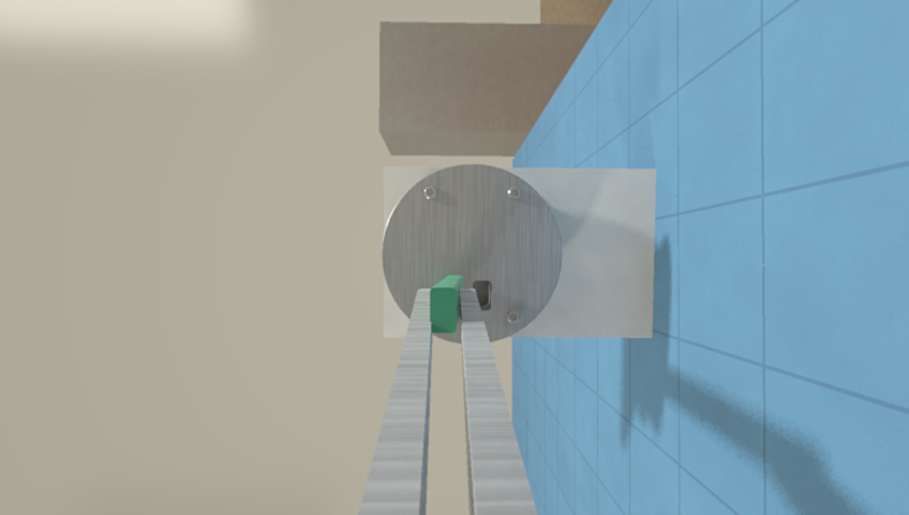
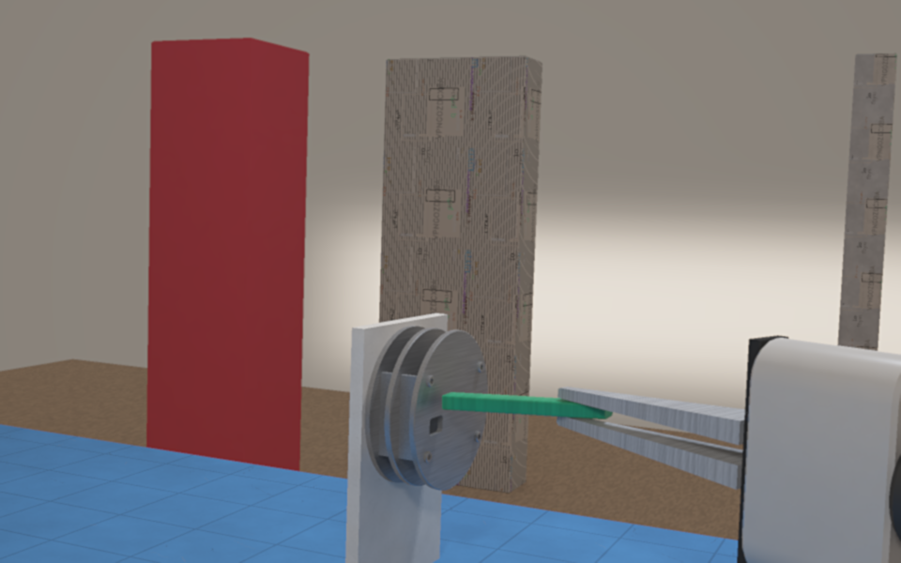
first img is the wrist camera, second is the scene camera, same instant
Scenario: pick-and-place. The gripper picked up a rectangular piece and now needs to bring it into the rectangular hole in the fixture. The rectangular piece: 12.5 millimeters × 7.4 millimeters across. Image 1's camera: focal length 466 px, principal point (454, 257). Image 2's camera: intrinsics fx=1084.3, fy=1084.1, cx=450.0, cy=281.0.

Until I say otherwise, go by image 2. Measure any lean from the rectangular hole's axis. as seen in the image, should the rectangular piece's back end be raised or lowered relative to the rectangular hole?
it should be lowered.
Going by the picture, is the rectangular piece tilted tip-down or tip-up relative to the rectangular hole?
tip-down
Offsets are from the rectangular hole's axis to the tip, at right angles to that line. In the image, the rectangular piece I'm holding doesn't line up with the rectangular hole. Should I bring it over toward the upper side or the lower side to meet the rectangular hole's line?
lower
